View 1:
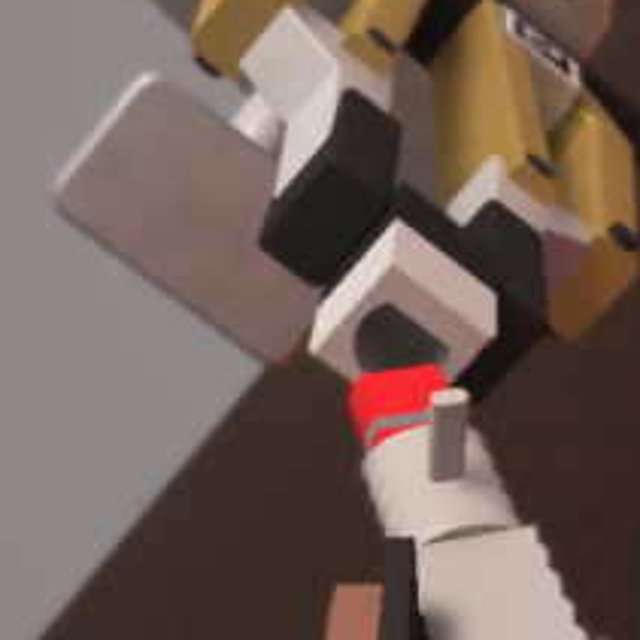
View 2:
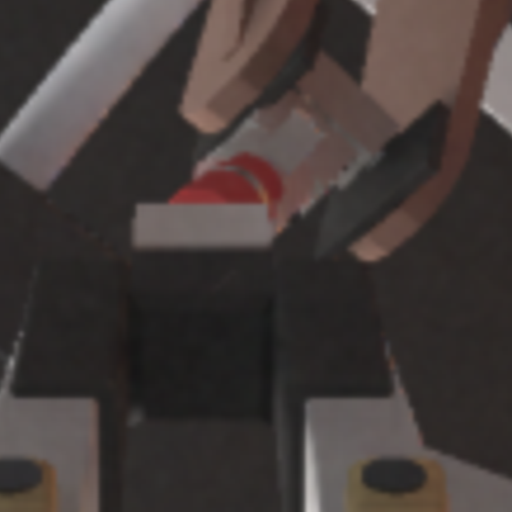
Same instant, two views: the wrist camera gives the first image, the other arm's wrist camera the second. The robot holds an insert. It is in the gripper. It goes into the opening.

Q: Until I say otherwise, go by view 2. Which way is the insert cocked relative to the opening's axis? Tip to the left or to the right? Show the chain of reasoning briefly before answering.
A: Tip at (203,229)
50 mm back along its center line: (346,104)
If it were straight, that would be at (202,91)
The difference has a component of 143.2 px to the right
At about 7.78 px/mm, that's 143.2 / 7.78 = 18.4 mm
Its back end leans asin(18.4 / 50) = 22° that way, so its tip points to the left
=> left
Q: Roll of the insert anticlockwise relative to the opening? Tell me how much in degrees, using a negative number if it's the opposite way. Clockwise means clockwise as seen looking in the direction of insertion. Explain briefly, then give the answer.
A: Across its tip, its midline runs from (173,200) to (232,257)
Matched to the opening, that would run from (165,223) to (241,234)
So it's rolled about 39° anticlockwise
=> 39
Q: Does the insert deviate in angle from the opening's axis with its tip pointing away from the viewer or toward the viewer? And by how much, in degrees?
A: toward, 1°
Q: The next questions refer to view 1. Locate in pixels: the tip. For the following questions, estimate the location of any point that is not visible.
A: (396,391)
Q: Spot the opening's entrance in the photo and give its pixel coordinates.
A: (401,345)
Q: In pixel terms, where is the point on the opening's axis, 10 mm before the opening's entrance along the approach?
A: (396,390)
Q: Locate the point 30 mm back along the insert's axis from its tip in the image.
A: (490,621)
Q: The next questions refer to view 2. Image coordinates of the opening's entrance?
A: (201,264)
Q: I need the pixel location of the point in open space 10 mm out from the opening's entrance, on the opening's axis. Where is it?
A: (201,229)
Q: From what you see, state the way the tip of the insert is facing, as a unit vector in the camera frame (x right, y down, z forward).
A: [-0.37, 0.32, -0.87]
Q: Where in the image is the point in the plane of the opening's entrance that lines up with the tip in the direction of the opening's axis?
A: (203,264)
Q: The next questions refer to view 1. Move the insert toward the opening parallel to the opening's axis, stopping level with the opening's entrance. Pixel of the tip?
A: (401,346)
